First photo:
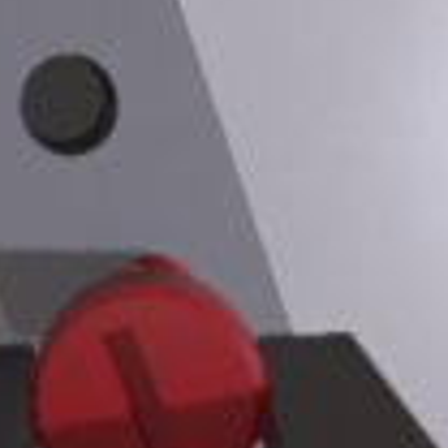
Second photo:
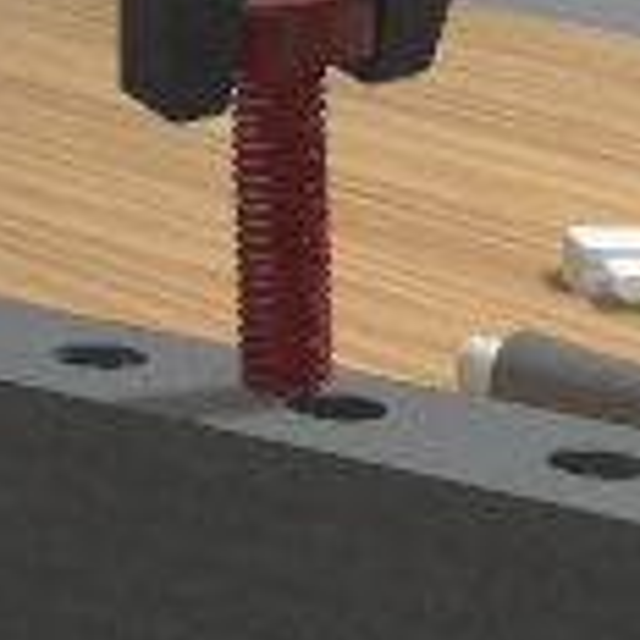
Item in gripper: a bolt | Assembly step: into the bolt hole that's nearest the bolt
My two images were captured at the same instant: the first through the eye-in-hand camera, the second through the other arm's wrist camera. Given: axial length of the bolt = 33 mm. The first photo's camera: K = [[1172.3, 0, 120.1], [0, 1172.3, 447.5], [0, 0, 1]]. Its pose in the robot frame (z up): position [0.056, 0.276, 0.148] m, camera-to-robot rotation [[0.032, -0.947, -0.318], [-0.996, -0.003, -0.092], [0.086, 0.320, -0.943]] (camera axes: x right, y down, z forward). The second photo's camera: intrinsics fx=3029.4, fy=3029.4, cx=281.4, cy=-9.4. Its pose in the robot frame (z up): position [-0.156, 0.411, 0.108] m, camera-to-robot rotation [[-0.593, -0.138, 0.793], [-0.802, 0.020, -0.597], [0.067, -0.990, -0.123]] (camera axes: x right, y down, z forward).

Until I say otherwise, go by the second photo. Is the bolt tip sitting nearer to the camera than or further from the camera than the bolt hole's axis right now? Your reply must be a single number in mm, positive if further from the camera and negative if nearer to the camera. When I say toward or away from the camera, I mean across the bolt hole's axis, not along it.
3.3

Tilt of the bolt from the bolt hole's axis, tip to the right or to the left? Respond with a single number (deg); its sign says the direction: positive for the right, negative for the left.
5

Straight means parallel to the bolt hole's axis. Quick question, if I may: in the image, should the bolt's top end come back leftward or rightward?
It should come back 5° rightward.

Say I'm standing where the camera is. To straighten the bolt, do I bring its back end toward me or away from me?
Away
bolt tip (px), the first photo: [153, 296]
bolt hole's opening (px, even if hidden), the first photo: [164, 351]
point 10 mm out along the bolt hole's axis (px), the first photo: [179, 380]
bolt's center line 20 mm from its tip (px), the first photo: [149, 353]
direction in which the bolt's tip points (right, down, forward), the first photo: [0.04, -0.33, 0.94]
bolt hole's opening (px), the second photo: [337, 407]
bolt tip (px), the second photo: [286, 381]
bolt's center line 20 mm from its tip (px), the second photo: [279, 144]
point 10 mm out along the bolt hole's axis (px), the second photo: [346, 285]
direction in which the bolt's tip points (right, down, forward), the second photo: [0.03, 0.98, 0.21]
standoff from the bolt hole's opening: 1.0 mm
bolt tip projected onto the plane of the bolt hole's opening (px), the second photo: [286, 393]
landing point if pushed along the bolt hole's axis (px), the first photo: [152, 294]
